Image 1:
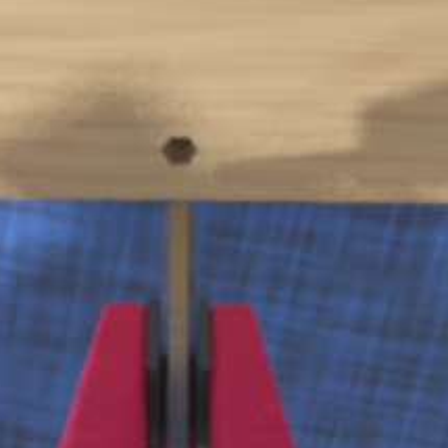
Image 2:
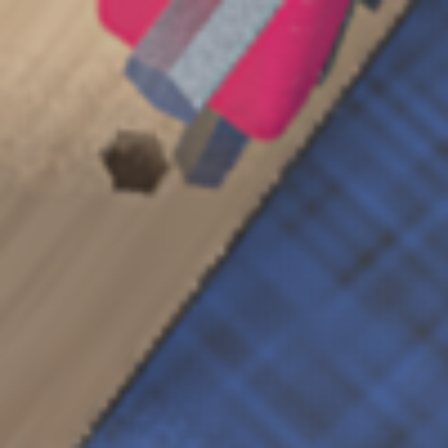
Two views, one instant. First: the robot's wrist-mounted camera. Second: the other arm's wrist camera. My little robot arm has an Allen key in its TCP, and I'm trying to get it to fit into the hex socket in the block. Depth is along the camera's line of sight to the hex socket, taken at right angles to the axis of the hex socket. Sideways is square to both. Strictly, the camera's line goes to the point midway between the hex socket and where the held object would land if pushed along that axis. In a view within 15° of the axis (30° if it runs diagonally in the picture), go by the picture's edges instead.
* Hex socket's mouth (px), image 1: (179, 151)
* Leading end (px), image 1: (179, 211)
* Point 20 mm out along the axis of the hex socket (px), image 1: (179, 221)
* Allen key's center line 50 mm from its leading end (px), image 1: (177, 421)
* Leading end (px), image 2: (203, 161)
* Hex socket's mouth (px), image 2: (136, 160)
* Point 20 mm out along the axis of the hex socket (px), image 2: (172, 78)
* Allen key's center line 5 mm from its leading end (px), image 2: (213, 141)
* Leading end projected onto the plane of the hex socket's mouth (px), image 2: (184, 198)
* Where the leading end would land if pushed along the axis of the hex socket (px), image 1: (179, 177)

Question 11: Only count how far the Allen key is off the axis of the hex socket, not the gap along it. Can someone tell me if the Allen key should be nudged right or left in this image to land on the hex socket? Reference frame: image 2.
It should be nudged left.

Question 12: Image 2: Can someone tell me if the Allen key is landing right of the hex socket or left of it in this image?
It's landing right of it.

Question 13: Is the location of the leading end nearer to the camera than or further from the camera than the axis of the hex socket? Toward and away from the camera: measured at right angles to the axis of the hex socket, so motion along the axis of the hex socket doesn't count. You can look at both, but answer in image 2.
Nearer

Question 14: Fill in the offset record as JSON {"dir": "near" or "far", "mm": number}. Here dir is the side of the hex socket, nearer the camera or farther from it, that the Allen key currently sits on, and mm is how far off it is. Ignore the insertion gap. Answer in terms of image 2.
{"dir": "near", "mm": 1}

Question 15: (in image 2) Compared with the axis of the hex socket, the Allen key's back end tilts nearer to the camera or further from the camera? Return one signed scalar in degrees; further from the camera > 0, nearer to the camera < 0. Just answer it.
0
